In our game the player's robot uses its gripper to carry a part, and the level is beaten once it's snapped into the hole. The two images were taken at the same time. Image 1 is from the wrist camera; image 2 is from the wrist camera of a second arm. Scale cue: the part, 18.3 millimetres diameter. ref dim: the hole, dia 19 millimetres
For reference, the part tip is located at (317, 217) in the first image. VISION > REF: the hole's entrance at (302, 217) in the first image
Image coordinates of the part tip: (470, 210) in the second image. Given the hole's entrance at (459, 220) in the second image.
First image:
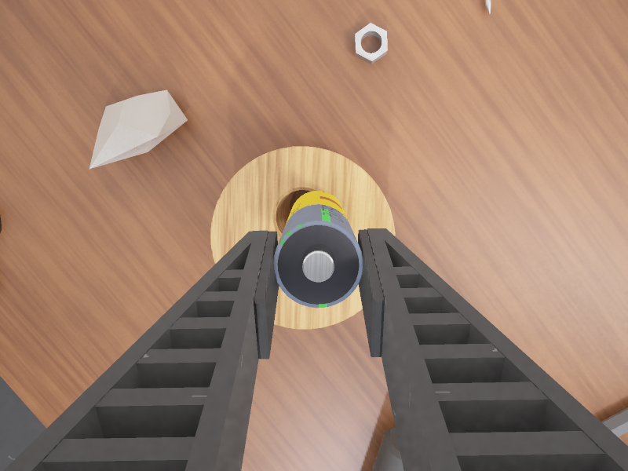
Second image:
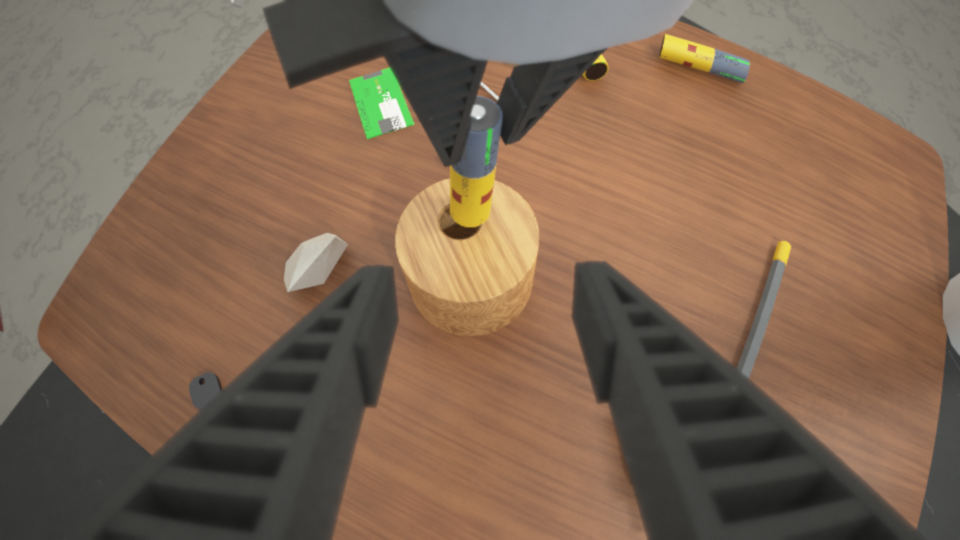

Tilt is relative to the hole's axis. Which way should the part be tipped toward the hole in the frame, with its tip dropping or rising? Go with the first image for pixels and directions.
dropping

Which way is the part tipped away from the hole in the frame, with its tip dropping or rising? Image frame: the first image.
rising

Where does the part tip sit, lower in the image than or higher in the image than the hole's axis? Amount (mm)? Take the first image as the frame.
0.5 mm higher

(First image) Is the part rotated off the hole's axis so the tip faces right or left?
left

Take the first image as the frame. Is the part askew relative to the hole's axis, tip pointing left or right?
left

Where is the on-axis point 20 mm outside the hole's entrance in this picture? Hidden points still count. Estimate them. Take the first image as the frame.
(295, 225)

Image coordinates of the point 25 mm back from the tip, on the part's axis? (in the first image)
(317, 230)

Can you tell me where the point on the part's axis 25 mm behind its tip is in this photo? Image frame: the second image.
(472, 178)

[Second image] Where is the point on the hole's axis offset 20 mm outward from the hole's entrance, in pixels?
(457, 196)

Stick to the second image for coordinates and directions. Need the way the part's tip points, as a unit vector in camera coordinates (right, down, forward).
[-0.05, 0.43, 0.90]

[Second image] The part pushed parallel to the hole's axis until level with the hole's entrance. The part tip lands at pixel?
(470, 214)

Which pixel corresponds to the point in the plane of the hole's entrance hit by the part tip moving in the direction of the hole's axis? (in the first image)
(318, 216)
